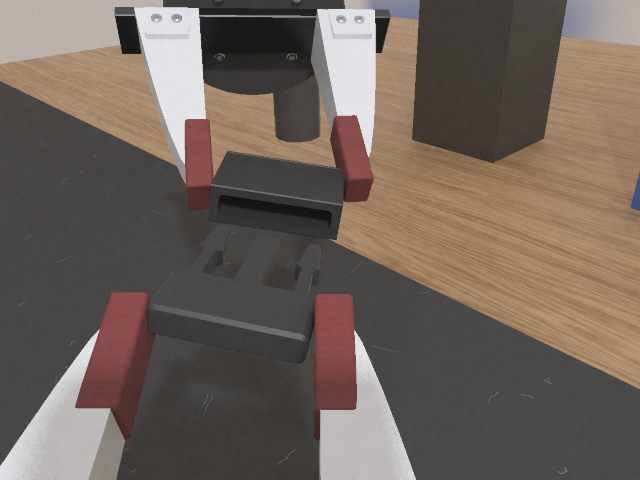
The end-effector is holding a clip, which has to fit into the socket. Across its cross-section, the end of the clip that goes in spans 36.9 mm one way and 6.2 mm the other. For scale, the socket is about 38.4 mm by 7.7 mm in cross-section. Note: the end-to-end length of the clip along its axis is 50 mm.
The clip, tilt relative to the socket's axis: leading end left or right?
right

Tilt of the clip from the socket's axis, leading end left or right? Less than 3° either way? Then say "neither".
right
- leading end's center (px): (268, 243)
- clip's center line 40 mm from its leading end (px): (235, 314)
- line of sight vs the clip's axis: 30°
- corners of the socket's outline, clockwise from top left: (218, 194), (332, 211), (329, 231), (217, 214)
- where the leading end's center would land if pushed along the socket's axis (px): (273, 224)

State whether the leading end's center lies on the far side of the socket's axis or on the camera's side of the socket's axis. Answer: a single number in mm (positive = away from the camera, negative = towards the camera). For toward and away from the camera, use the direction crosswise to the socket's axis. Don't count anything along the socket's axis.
4.2
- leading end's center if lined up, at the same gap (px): (270, 232)
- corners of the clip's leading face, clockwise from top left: (218, 225), (320, 245), (317, 262), (217, 242)
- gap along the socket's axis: 14.0 mm

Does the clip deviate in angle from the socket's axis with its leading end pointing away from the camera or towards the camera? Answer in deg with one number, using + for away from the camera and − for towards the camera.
0

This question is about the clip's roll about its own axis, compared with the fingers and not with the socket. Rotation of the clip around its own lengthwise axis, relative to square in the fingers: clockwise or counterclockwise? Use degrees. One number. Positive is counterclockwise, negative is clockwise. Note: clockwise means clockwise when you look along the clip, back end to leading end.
-8
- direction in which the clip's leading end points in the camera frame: [0.14, -0.45, 0.88]
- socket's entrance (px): (274, 213)
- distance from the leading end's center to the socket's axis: 4.2 mm
